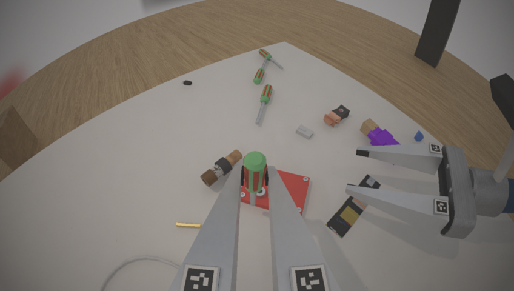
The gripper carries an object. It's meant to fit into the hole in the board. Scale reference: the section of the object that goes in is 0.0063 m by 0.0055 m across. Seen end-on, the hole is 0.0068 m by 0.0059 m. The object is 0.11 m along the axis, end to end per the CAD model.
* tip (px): (252, 203)
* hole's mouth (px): (259, 190)
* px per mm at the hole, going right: 0.8
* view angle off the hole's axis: 27 degrees

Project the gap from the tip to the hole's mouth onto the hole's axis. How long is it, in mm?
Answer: Can't tell exactly at this size: about 0 to 28 mm. A closer look would help.
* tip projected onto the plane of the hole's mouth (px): (253, 206)
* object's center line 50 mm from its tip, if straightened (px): (251, 182)

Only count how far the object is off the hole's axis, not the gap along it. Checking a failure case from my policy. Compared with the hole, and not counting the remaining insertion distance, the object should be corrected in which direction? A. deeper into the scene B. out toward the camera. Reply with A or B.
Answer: A

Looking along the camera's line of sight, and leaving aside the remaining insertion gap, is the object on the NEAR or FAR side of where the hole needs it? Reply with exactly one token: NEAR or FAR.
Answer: NEAR

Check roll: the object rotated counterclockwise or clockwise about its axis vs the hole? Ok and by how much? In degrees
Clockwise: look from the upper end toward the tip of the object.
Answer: Can't tell exactly from this view: somewhere between 14 degrees clockwise and 38 degrees counterclockwise. I'd look again from closer, or from another side.

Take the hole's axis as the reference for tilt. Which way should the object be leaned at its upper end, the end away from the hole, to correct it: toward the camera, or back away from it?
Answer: Back away from it

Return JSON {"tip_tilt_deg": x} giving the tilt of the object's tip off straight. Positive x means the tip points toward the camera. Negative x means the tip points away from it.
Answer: {"tip_tilt_deg": -8}
